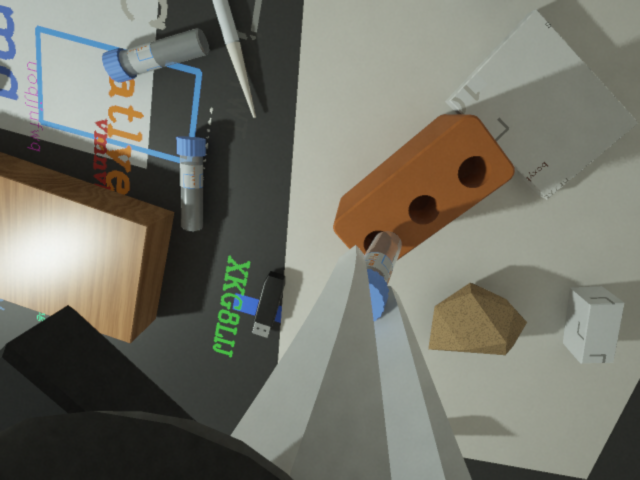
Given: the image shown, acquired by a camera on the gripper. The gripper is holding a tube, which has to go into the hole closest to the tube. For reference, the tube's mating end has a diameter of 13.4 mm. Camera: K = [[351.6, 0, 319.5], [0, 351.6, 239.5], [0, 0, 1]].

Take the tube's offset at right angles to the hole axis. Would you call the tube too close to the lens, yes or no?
Yes

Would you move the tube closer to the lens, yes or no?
No

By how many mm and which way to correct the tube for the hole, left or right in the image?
5 mm left

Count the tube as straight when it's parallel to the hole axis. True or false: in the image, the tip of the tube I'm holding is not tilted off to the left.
True

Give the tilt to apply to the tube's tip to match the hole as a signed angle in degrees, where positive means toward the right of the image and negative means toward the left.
-13°

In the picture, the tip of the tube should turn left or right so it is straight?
left
